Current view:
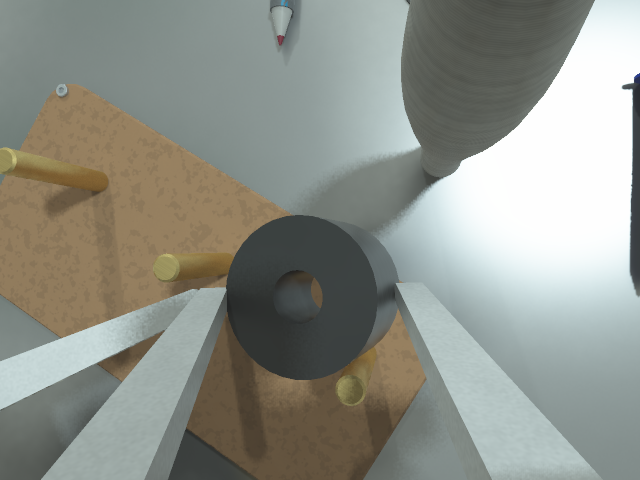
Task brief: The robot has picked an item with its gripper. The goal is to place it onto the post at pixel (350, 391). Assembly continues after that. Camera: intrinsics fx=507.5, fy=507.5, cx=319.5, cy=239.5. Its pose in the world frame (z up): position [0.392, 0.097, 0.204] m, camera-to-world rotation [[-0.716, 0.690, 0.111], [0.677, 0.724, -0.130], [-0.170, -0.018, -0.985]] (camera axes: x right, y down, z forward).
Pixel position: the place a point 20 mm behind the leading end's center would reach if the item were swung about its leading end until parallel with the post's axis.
[317, 297]

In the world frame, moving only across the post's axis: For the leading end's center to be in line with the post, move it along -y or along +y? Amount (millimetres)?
+y, 21.6 mm

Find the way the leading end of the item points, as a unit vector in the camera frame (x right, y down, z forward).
[0.35, 0.02, 0.94]

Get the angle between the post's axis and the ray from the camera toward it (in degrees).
17°

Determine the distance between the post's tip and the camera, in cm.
13.5 cm

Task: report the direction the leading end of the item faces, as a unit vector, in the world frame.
[-0.13, 0.13, -0.98]

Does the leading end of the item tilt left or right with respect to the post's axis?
Right

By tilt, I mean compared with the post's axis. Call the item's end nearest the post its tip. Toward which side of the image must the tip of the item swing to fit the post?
Left

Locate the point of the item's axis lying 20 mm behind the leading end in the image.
[300, 296]

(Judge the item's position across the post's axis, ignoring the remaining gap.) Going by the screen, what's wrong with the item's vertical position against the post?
It's high

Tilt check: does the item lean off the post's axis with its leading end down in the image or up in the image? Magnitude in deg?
0°

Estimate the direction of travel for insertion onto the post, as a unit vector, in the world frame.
[0.00, 0.00, -1.00]

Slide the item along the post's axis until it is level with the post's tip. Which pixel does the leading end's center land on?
[335, 287]

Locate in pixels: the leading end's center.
[331, 289]

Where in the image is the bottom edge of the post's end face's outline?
[350, 403]

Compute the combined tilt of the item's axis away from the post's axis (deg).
11°
